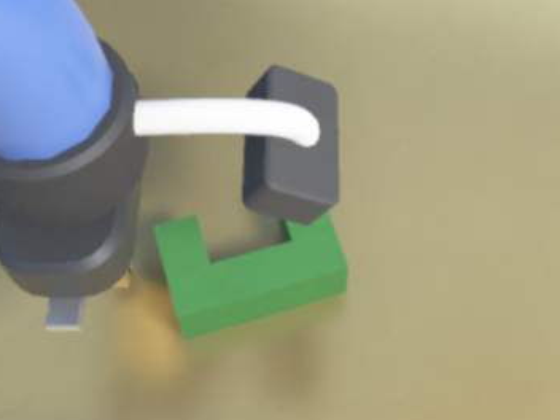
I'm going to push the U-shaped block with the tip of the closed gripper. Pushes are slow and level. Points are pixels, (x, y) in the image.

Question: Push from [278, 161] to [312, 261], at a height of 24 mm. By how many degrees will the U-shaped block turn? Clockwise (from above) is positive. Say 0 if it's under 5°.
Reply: 42
